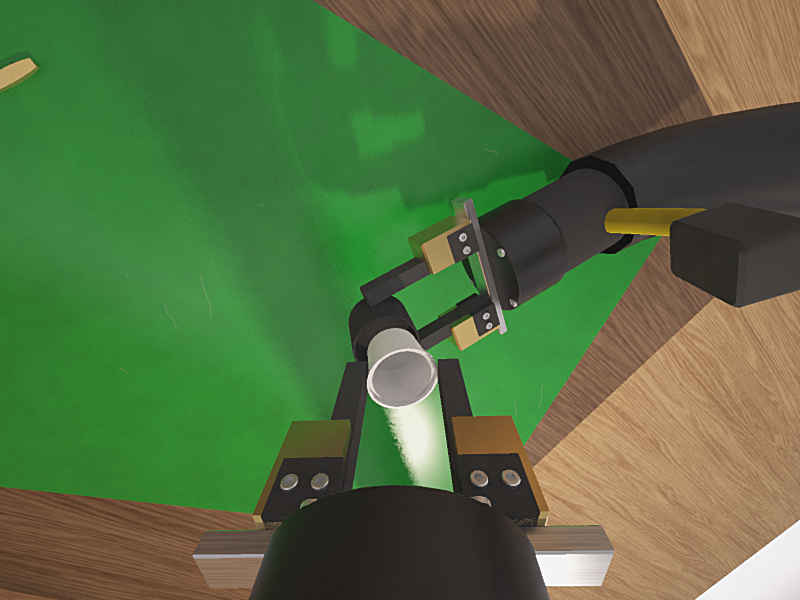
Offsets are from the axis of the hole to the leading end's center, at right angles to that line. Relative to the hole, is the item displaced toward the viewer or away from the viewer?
Toward the viewer
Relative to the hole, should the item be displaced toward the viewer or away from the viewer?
Away from the viewer
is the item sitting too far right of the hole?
yes
